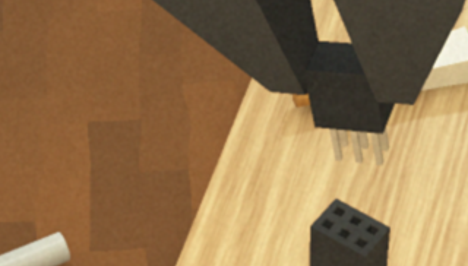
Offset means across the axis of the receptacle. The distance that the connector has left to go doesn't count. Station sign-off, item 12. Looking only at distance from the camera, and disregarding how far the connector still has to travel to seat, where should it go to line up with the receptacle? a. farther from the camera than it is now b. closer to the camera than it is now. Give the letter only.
b

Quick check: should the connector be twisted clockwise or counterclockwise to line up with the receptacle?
clockwise

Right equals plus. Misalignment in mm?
1 mm

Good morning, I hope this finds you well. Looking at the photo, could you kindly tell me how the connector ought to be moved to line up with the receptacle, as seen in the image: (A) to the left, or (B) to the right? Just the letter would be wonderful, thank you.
A

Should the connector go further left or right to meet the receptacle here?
left

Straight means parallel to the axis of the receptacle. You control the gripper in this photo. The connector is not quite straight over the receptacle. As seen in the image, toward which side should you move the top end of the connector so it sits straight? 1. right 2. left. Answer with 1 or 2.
1

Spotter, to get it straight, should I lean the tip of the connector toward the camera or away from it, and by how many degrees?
Away from the camera, 5°

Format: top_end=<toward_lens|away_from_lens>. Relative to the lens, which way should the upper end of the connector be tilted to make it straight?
top_end=toward_lens
